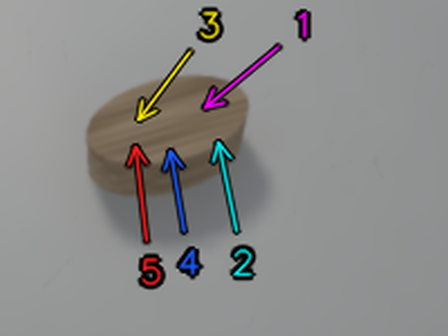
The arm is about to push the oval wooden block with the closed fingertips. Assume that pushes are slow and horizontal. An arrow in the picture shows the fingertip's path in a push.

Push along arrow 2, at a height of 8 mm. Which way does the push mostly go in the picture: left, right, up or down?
up

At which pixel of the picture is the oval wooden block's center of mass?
[167, 135]

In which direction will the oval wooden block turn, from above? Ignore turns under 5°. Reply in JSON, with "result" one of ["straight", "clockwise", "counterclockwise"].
{"result": "counterclockwise"}
